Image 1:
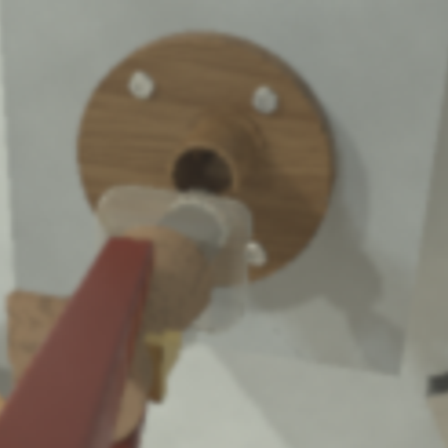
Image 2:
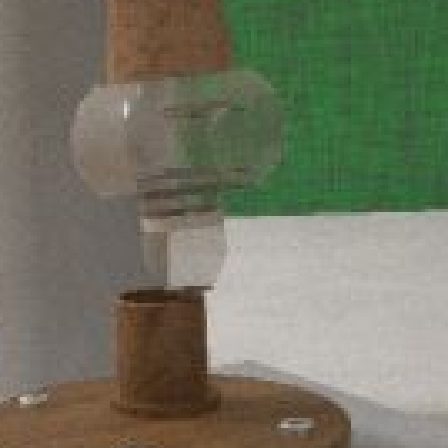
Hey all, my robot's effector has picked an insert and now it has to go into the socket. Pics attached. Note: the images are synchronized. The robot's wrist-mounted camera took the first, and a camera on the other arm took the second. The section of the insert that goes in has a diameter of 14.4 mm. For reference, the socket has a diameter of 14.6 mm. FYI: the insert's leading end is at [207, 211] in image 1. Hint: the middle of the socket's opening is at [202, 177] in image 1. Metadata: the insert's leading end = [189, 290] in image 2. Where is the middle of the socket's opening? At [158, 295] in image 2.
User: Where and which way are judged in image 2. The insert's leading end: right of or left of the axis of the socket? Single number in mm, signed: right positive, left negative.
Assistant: +5

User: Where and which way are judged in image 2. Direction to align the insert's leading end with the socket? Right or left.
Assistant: Left

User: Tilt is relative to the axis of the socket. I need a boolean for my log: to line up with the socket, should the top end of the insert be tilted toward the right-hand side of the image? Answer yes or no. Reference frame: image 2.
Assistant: yes

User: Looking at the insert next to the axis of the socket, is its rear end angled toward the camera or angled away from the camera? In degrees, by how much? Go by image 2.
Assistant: Away, 2 degrees

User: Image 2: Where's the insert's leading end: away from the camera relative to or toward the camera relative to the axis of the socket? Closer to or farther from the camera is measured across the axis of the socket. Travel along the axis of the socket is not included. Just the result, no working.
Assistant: Toward
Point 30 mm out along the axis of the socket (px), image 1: [165, 230]
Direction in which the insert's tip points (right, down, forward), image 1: [0.23, -0.40, 0.89]
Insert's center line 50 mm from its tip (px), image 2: [165, 11]
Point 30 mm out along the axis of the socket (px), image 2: [150, 134]
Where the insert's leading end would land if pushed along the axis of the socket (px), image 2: [189, 299]
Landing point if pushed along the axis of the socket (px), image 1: [209, 208]

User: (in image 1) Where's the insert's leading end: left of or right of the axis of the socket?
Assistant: Right

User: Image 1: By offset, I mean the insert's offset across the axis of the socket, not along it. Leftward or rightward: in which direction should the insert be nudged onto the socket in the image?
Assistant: Leftward
